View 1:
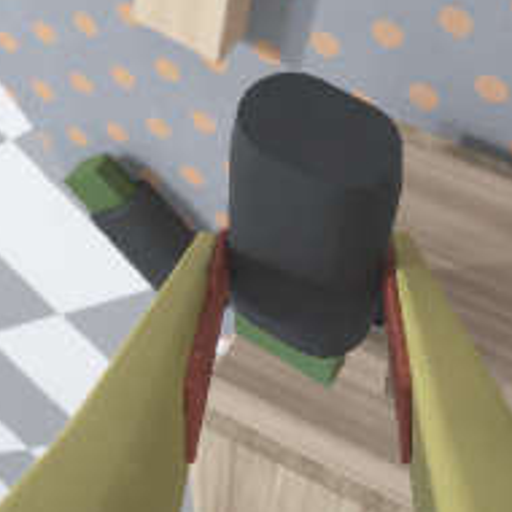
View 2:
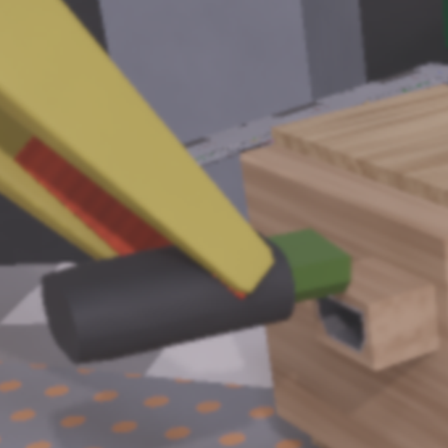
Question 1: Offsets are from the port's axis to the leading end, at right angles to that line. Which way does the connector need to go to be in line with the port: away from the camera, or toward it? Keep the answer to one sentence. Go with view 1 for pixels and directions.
It needs to go away from the camera.
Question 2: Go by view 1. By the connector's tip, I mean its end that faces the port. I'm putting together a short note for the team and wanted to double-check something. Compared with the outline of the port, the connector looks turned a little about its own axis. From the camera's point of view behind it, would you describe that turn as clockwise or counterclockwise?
Clockwise
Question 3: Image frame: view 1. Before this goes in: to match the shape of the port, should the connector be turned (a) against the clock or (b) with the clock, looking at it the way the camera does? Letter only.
a
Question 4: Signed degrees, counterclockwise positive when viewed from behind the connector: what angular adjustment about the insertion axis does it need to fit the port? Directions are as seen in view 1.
+4
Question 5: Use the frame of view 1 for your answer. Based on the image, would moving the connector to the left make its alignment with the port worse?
Yes
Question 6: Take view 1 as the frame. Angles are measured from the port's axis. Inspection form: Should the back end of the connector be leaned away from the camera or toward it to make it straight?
The back end should be leaned 4° away from the camera.
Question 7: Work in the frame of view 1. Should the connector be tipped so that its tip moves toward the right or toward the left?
Its tip should move toward the right.
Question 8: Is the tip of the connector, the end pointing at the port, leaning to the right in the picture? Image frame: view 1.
No
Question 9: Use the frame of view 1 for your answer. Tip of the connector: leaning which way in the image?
Left
